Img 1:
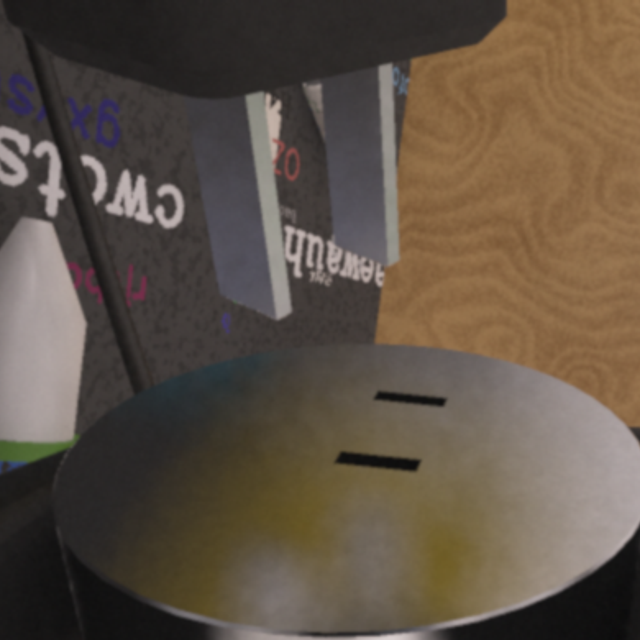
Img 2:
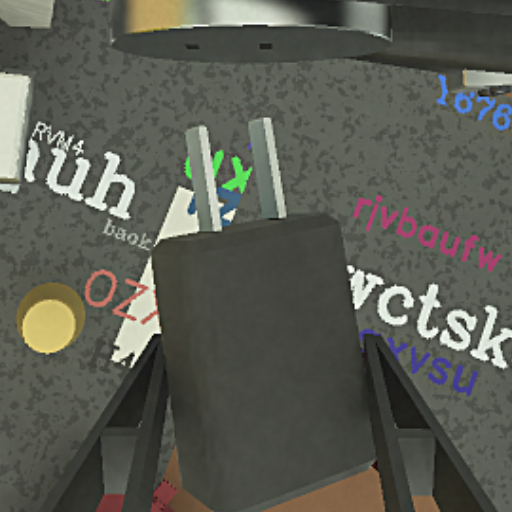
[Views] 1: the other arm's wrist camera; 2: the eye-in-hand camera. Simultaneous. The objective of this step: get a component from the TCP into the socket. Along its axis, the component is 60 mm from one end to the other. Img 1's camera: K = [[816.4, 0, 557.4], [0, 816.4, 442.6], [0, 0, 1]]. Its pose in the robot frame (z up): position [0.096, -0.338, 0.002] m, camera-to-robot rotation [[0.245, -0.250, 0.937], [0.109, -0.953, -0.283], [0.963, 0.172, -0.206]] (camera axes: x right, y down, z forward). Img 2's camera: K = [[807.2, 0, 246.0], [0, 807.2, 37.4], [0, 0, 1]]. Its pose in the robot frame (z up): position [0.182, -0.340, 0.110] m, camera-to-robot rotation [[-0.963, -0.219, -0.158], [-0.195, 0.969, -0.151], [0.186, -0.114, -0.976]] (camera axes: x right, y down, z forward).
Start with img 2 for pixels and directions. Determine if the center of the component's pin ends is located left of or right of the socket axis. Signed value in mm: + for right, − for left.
-0.3
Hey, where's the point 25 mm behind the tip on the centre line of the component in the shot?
[249, 265]
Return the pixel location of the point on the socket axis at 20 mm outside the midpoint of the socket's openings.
[229, 163]
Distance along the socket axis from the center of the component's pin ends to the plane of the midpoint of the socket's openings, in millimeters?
12.9 mm
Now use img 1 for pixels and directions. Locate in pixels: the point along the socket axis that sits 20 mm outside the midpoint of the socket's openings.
[394, 204]
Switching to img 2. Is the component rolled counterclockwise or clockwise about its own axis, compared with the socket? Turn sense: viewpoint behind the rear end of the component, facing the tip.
Clockwise
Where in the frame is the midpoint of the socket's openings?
[229, 46]
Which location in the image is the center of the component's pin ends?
[227, 123]
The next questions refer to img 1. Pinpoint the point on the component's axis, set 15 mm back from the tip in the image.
[295, 93]
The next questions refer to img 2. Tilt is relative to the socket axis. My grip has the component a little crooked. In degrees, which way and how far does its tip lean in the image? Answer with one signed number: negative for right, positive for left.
9°
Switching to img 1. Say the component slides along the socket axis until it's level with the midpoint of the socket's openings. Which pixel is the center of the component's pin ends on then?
[322, 417]
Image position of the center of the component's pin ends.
[315, 280]
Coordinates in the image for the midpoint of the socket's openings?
[395, 427]
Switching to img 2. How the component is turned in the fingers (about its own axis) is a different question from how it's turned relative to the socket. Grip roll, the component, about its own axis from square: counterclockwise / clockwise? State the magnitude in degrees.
28° clockwise
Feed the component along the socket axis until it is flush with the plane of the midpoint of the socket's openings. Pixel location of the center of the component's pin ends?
[227, 51]
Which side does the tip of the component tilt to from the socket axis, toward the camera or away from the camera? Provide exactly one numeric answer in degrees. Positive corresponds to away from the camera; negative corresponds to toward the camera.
1
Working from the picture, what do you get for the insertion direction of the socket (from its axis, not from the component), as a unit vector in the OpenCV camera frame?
[0.00, -0.99, 0.15]
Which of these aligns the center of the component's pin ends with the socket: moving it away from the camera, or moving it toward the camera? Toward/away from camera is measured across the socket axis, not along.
Toward
